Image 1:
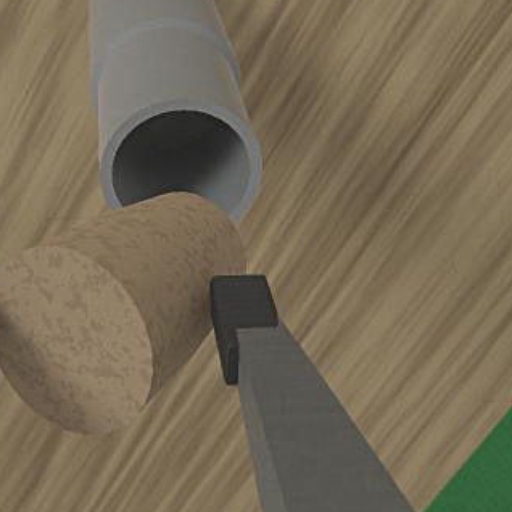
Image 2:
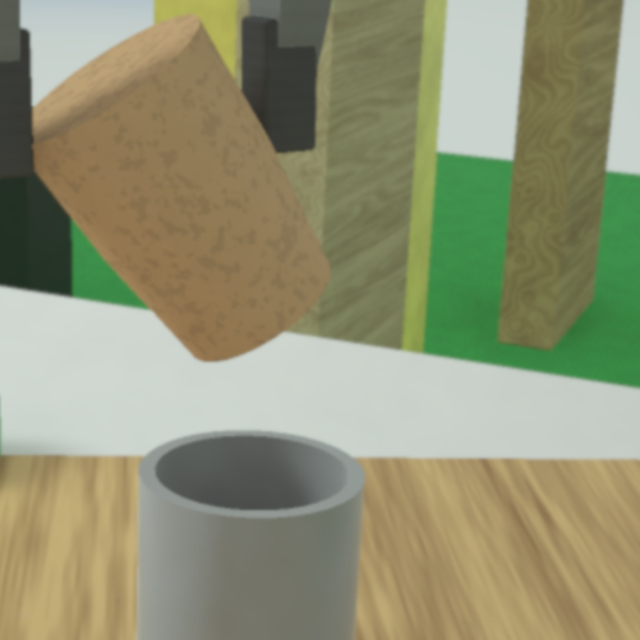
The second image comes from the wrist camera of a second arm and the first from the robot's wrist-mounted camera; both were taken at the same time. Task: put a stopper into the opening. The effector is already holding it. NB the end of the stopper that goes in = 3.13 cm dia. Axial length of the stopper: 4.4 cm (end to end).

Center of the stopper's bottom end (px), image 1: (187, 253)
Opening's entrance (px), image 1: (181, 173)
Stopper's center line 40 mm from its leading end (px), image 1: (80, 330)
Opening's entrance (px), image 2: (251, 471)
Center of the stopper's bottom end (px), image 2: (260, 308)
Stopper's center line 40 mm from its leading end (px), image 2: (121, 103)
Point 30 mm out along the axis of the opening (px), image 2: (258, 298)
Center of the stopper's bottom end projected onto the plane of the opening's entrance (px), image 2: (253, 478)
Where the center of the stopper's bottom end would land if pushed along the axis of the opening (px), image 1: (175, 183)
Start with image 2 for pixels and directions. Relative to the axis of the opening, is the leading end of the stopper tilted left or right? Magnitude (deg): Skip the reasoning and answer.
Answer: Right, 33°
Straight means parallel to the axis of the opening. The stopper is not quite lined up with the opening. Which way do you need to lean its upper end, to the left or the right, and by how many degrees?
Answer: To the right, 33°
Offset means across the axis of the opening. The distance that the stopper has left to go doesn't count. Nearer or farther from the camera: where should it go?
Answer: farther
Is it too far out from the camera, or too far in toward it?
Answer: Too far in toward the camera, 3.0 mm.
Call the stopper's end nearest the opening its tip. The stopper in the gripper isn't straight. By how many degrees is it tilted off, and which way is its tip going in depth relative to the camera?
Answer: 10°, tip away from the camera
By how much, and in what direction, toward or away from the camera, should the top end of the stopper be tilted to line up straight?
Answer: 10° away from the camera
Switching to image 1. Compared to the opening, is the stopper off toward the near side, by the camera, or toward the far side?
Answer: Toward the far side, 2.5 mm.
